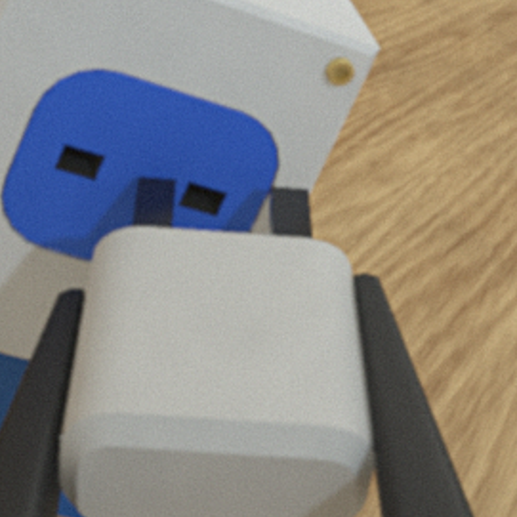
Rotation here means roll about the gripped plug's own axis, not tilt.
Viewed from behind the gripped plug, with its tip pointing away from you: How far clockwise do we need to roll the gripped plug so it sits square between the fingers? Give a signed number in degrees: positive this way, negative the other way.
-10
